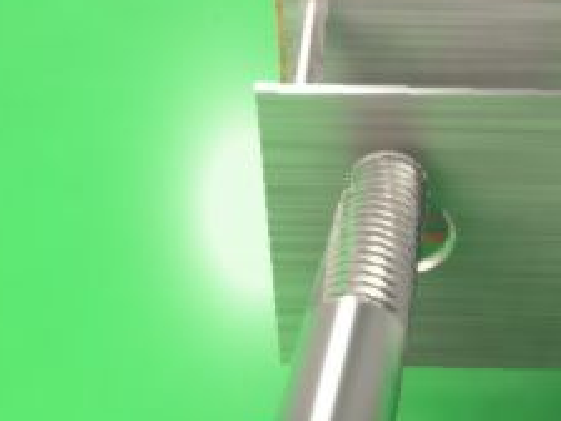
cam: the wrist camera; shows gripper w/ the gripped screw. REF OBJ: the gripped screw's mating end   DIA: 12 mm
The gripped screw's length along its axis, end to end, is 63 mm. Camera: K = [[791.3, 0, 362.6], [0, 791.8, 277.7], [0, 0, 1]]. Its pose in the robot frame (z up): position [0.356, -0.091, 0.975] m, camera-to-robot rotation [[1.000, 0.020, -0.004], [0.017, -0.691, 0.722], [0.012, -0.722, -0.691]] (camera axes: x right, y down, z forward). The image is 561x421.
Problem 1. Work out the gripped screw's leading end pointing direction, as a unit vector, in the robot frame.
[0.13, 0.99, -0.10]
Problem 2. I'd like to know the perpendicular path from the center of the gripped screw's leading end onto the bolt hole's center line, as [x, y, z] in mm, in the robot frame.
[3.3, 0.0, -12.9]
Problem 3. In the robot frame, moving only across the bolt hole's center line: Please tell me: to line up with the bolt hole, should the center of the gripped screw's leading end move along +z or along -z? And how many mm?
-z, 12.9 mm
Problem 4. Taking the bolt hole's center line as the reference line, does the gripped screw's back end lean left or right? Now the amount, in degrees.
left, 7 degrees
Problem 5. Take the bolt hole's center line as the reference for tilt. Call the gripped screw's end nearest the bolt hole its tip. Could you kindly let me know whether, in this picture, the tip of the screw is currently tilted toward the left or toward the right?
The tip is tilted toward the right.
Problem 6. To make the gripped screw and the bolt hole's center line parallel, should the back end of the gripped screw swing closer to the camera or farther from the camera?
farther
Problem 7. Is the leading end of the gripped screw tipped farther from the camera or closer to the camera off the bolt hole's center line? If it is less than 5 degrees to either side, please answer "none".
farther
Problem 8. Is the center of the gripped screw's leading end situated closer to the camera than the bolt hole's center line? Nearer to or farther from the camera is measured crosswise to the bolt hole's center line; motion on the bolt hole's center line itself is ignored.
yes
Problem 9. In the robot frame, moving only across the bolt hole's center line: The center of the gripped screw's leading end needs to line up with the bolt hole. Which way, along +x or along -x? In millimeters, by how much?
+x, 3.3 mm
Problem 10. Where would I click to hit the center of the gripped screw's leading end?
(388, 186)
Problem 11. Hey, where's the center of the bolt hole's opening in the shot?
(406, 237)
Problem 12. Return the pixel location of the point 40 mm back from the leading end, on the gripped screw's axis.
(342, 391)
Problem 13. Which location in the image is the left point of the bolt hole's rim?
(363, 238)
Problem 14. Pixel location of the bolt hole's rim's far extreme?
(407, 268)
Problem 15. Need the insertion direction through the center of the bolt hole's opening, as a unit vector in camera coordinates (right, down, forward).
[0.02, -0.69, 0.72]
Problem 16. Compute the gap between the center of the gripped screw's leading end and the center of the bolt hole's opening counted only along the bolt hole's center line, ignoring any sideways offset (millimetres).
4.1 mm
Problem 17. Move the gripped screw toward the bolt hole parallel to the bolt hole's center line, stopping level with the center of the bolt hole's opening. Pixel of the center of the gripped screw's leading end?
(388, 169)
